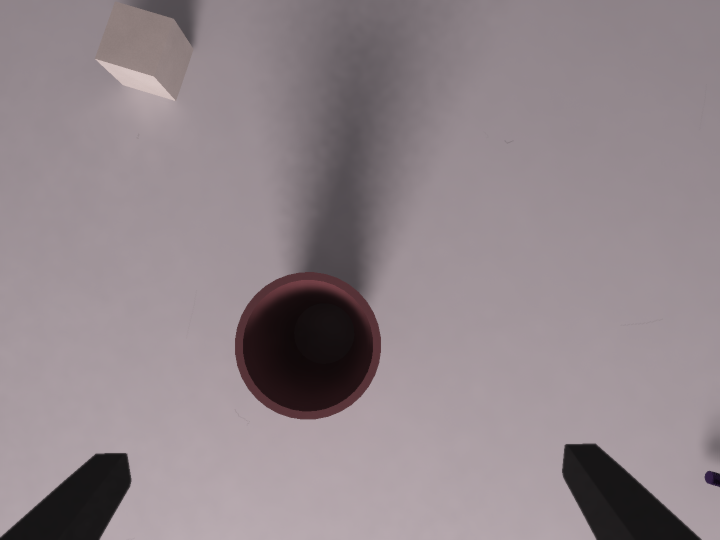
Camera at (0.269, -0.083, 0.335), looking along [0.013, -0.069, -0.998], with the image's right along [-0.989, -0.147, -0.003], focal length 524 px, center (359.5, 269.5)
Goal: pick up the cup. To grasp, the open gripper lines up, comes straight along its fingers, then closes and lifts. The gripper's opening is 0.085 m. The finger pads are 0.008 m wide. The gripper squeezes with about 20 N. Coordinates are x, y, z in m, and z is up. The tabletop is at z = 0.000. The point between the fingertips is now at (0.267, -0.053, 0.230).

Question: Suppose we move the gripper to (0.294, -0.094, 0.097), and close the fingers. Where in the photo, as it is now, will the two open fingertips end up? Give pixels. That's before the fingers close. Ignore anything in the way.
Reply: (217, 277) and (404, 273)

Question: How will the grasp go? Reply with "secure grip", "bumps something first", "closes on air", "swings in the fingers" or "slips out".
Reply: slips out

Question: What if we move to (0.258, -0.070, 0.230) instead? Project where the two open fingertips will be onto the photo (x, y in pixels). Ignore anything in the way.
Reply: (190, 386) and (620, 378)

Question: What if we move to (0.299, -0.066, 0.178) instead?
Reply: (110, 353) and (395, 347)

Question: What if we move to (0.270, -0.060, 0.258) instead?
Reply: (35, 474) and (627, 462)
